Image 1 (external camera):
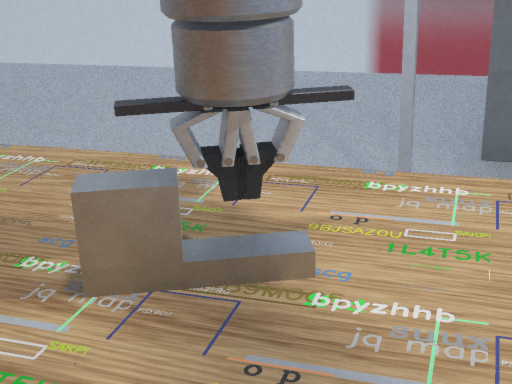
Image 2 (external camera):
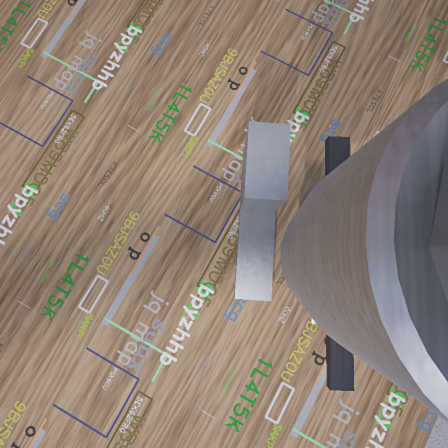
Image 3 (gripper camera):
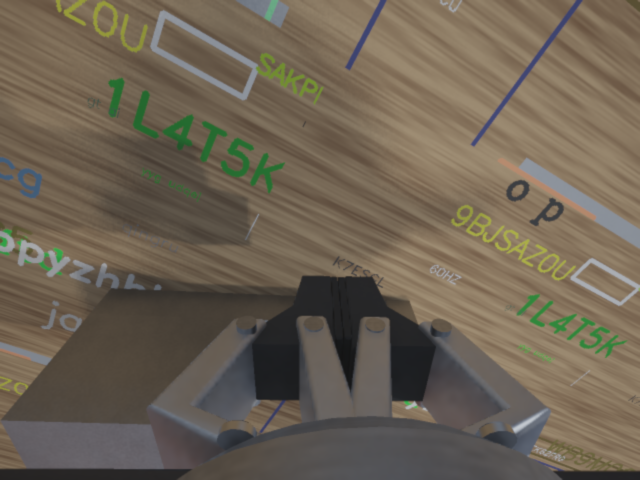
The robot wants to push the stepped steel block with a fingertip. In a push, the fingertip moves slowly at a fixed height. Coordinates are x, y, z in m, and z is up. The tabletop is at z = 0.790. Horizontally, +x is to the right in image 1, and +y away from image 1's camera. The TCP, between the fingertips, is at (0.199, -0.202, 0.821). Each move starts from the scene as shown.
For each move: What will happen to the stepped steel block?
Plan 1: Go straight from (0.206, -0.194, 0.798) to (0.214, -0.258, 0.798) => It slides, and turns clockwise by about 40° (seen from above).
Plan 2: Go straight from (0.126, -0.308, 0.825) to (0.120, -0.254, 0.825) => It slides, and turns clockwise by about 15° (seen from above).
